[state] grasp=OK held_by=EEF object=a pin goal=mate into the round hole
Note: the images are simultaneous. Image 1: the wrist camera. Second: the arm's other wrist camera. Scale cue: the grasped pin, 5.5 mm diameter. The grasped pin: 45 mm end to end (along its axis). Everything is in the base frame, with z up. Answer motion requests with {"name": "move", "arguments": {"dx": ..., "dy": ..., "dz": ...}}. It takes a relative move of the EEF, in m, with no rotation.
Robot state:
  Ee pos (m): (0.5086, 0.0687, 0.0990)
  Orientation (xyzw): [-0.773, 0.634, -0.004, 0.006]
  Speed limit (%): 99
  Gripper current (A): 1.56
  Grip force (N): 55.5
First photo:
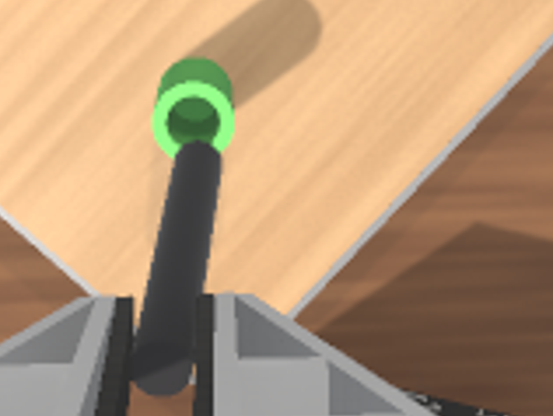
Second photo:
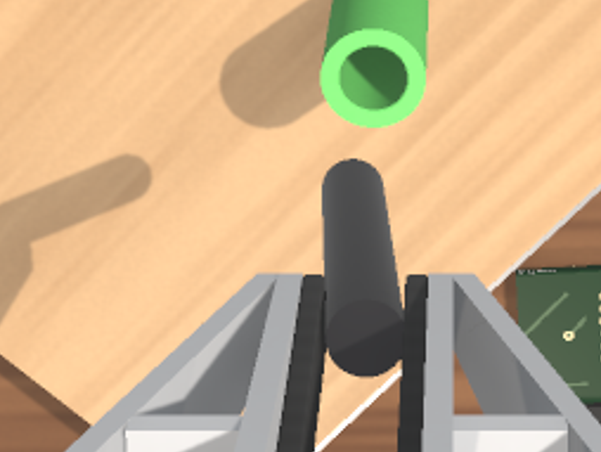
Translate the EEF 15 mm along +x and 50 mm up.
{"name": "move", "arguments": {"dx": 0.0150, "dy": 0.0000, "dz": 0.0500}}
